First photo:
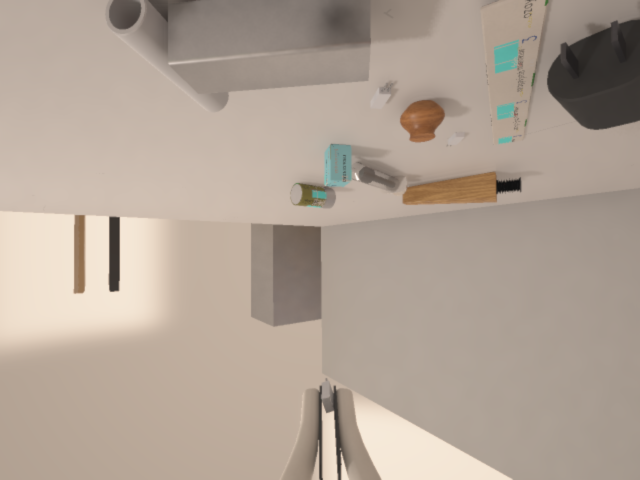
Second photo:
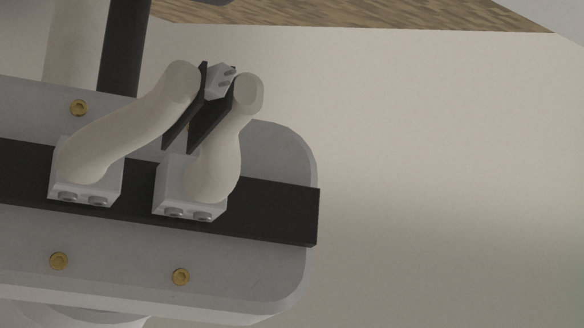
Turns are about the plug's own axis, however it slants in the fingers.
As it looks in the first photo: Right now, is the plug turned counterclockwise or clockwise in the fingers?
Counterclockwise
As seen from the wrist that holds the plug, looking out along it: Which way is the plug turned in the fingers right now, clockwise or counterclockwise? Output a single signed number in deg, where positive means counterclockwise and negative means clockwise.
+18
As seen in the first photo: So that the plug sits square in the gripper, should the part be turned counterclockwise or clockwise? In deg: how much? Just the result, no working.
Clockwise, 18 deg
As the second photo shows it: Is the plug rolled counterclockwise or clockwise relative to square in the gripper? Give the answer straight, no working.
Clockwise
